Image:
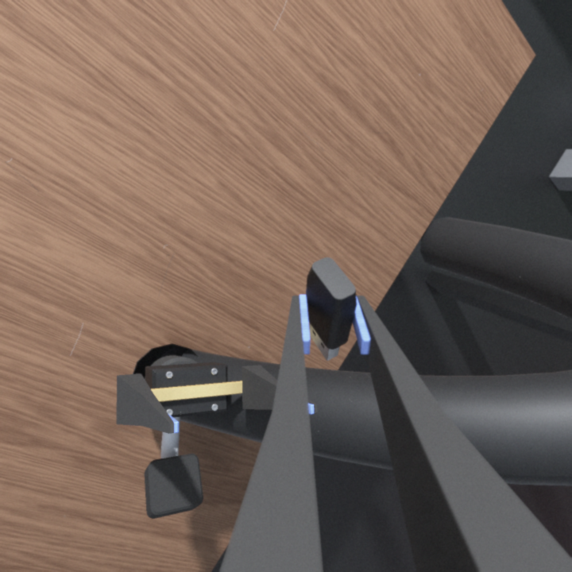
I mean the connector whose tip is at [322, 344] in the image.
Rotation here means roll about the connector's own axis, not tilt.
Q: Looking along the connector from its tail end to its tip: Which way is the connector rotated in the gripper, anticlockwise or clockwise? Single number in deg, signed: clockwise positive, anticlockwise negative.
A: -29
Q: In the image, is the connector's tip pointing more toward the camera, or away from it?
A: away
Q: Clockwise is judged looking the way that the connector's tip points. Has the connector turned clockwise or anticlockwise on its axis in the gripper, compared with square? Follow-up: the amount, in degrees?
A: anticlockwise, 29°
